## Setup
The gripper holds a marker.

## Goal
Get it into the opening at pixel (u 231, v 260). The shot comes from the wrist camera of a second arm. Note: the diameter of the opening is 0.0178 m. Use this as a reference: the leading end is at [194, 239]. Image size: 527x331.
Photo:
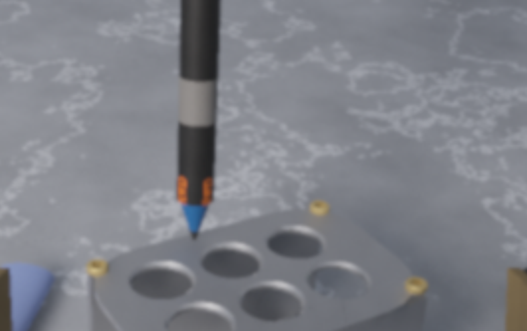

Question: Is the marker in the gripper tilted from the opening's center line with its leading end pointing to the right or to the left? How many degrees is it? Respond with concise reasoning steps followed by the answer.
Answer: Leading end at [194, 239]
50 mm back along its center line: [198, 85]
If it were straight, that would be at [198, 91]
The difference has a component of 0.9 px to the left
At about 3.47 px/mm, that's 0.9 / 3.47 = 0.3 mm
Its back end leans asin(0.3 / 50) = 0° that way
Final answer: 0°
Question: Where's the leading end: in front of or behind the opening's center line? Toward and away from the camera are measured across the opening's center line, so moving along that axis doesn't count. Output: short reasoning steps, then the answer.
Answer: Leading end at [194, 239], opening at [231, 260]
Gap along the axis ≈ 0.2 mm
Pushed straight in, it lands at [194, 239]
Its miss has a component of 18.9 px away from the viewer
Scale that way ≈ 1.77 px/mm
Offset = 18.9 / 1.77 = 10.7 mm
Final answer: Behind
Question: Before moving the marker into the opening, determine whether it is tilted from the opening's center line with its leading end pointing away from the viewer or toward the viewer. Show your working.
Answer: If it were straight, the marker would be seen about 58° from end-on
It's seen about 63° from end-on
Its back end leans 63 - 58 = 5° away from the viewer, so its leading end points toward the viewer
Final answer: Toward
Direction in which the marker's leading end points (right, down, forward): [-0.05, 0.92, 0.40]
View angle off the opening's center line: 56°
